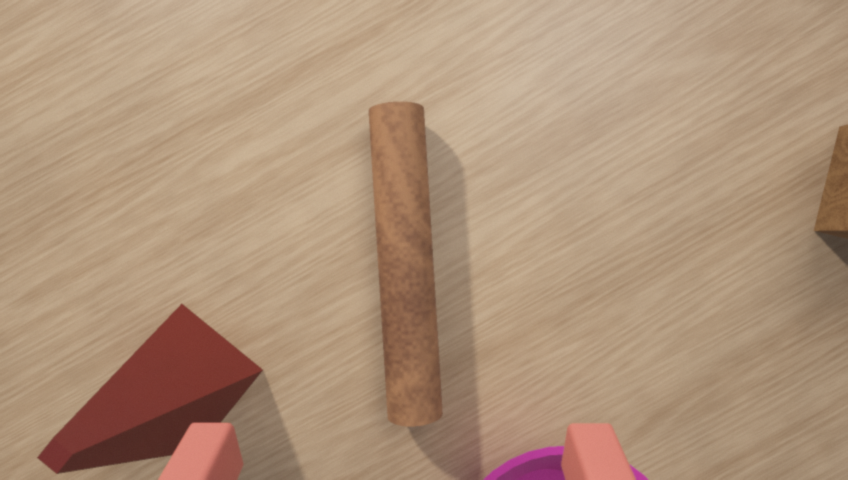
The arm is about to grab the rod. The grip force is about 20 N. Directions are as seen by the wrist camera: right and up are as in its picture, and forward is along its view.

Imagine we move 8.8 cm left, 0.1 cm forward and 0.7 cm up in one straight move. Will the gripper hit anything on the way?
Yes.
